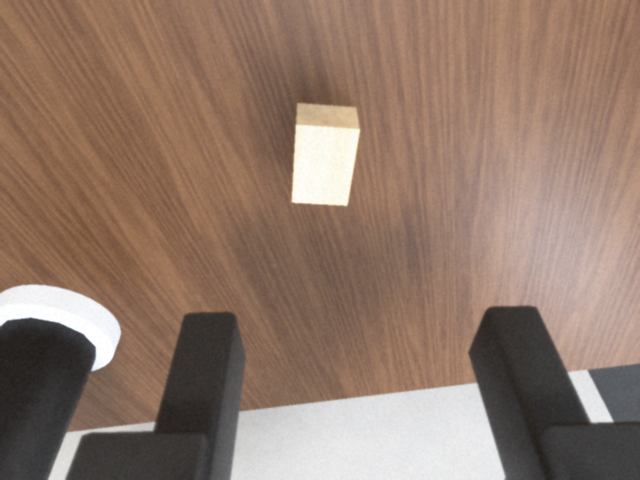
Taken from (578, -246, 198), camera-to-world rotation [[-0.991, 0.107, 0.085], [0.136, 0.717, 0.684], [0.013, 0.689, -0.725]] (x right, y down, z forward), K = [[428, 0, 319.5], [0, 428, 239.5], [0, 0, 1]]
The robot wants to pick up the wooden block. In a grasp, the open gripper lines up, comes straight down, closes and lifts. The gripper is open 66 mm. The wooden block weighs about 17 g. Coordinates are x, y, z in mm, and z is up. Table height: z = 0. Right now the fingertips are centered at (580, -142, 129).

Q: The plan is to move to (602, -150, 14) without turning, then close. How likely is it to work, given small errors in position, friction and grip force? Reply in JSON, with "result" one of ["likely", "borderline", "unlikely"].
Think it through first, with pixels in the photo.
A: Open fingertips: (222, 121) and (363, 118)
Their height above the table: 14 mm
Way in: clear.
The fingers overlap it by 8 mm from their tips.
Width at the pads: 29 mm
Once gripped, the pads press on it about 5° from head-on.
Weight: about 17 g
Center of mass: (323, 156), 18 mm horizontally from the middle of where it's gripped
The pads can hold that.
Answer: {"result": "likely"}
